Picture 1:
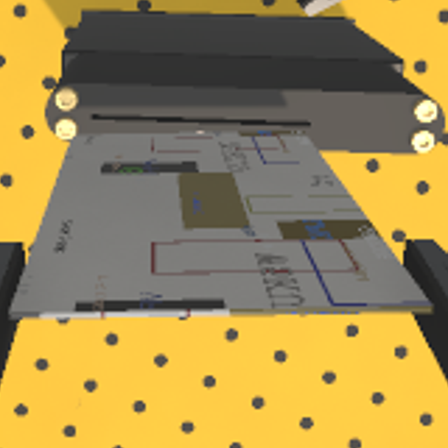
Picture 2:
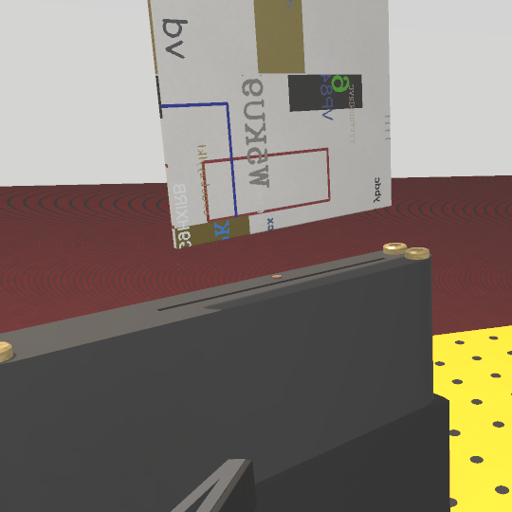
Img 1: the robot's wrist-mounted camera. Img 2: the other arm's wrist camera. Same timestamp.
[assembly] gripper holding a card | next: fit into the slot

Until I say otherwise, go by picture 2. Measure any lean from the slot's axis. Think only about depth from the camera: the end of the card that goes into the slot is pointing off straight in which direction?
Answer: Away from the camera
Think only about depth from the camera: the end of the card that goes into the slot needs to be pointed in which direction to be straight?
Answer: Toward the camera
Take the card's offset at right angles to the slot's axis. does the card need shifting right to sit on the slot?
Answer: no
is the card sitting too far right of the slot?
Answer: yes
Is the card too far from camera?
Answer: Yes
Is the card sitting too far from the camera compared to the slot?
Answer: Yes
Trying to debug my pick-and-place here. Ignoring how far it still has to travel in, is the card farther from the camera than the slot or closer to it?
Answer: Farther
